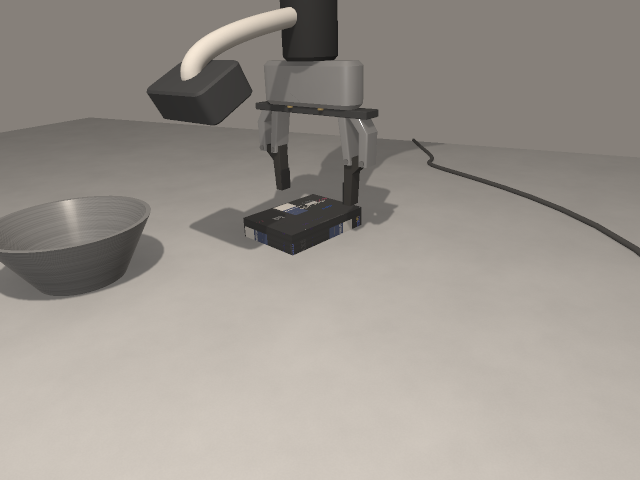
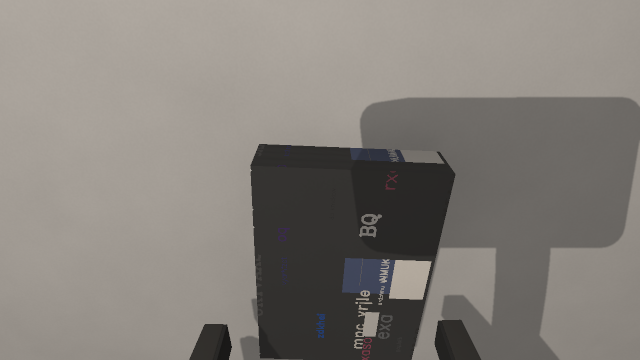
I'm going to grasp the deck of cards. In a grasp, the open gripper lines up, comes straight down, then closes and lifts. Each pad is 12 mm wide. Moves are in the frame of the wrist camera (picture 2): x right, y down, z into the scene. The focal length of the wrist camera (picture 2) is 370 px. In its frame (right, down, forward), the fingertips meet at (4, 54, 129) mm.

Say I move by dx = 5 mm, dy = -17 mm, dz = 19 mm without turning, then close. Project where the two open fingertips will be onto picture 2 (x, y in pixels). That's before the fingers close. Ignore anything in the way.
(252, 272) and (432, 269)

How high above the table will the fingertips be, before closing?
7 mm

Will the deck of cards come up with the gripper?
Yes

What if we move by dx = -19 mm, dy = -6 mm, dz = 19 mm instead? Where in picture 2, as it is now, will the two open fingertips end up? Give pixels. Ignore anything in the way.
(193, 300) and (372, 296)

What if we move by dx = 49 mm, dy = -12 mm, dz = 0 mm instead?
(368, 302) and (576, 298)
